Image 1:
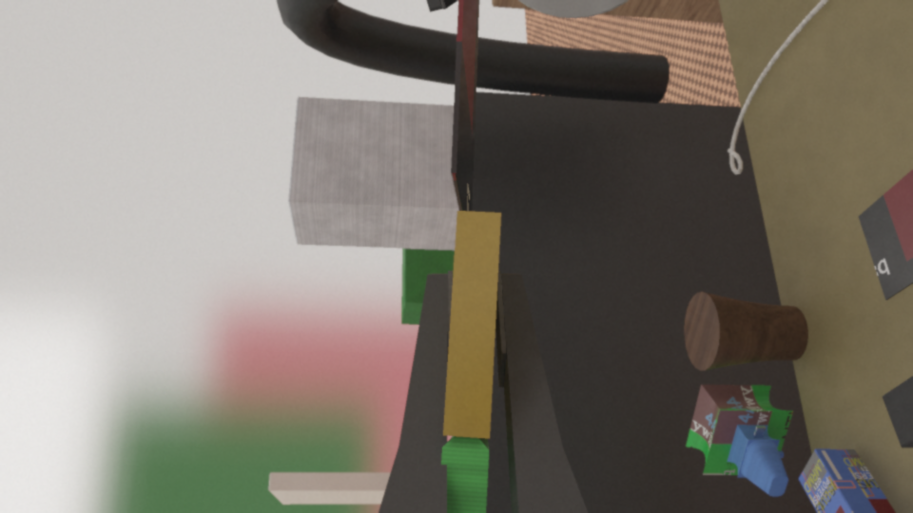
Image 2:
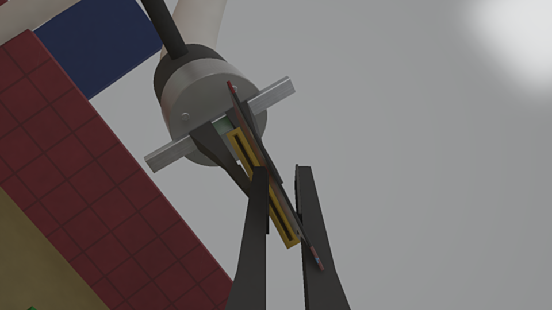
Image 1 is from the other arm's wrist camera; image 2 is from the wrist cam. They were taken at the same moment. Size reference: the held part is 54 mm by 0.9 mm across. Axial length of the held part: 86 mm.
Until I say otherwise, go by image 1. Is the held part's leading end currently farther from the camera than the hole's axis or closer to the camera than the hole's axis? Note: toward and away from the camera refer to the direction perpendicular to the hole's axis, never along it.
closer

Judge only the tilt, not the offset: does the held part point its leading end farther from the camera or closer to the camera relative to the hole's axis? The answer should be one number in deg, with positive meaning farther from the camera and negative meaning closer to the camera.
-1

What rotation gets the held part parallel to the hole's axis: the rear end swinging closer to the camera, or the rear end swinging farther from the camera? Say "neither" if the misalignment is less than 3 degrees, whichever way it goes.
neither

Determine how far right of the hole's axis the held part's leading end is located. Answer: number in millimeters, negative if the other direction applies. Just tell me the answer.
-3.9

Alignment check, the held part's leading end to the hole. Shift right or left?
right

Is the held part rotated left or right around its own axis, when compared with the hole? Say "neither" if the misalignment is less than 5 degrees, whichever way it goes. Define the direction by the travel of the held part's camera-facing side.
neither

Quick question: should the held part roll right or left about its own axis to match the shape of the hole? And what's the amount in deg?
1 degree right

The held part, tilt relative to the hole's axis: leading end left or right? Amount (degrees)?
1 degree right

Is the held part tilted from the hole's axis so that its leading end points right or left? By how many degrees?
1 degree right

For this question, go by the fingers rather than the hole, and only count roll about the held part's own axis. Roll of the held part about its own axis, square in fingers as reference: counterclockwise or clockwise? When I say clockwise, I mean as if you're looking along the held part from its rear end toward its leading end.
counterclockwise
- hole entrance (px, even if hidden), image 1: (480, 249)
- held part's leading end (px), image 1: (462, 217)
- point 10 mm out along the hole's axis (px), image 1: (482, 201)
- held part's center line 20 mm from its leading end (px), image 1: (466, 123)
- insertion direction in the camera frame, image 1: [-0.06, 0.98, -0.18]
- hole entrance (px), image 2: (263, 187)
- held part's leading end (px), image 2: (266, 176)
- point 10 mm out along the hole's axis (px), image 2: (262, 188)
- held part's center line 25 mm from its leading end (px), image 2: (268, 176)
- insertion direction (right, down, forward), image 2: [-0.01, 0.05, 1.00]
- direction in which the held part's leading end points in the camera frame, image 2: [-0.04, 0.05, 1.00]
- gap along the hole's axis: 5.5 mm
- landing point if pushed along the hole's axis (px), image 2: (266, 177)
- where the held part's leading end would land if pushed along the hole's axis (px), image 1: (460, 245)

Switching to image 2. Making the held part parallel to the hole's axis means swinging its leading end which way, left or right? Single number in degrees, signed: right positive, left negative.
2

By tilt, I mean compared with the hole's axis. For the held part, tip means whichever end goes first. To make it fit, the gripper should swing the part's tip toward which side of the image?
Right

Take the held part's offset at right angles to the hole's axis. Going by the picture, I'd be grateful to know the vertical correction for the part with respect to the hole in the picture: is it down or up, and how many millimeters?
Down, 4.9 mm

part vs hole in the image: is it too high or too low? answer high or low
high
